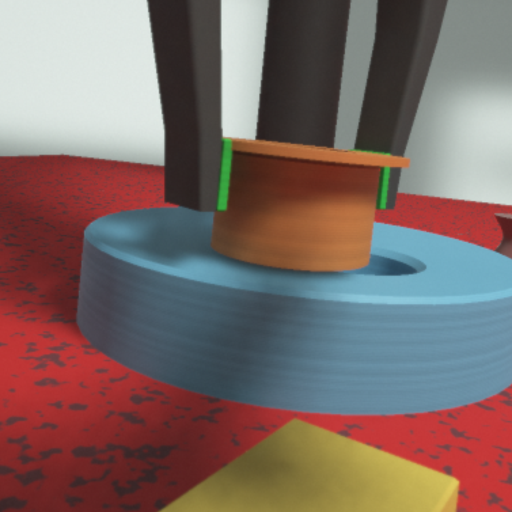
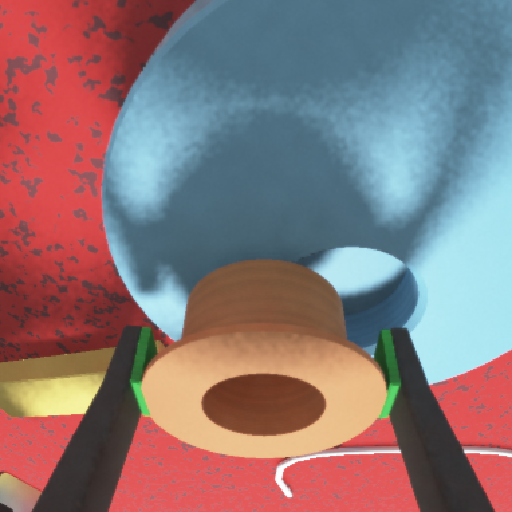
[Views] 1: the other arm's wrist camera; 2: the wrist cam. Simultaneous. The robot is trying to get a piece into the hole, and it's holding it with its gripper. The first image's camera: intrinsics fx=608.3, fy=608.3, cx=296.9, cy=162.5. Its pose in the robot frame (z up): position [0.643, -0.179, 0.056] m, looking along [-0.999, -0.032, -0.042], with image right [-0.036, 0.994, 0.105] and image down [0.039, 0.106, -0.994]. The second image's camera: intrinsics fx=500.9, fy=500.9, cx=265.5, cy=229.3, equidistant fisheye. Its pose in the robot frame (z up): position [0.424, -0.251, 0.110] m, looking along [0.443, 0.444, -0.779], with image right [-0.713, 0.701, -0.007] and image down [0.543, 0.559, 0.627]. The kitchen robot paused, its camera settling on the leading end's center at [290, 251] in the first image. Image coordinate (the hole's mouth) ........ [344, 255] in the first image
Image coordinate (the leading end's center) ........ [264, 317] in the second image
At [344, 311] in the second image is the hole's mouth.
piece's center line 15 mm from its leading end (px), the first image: [296, 192]
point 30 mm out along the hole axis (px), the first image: [356, 146]
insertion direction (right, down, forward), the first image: [-0.10, 0.99, 0.04]
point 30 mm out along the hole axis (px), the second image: [356, 412]
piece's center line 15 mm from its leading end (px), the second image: [264, 365]
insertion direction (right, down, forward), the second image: [0.01, -0.63, 0.78]
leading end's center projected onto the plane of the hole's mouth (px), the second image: [264, 310]
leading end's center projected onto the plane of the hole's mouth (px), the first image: [289, 260]
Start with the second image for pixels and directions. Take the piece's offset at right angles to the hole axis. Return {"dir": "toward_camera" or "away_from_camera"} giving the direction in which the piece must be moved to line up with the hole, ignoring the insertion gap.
{"dir": "away_from_camera"}
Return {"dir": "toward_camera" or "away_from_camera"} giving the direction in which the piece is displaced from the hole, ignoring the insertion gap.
{"dir": "toward_camera"}
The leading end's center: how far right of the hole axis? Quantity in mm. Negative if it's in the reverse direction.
-20.3
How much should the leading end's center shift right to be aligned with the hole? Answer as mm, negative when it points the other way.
20.3
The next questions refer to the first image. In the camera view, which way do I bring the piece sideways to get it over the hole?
To the right
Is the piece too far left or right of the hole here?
left
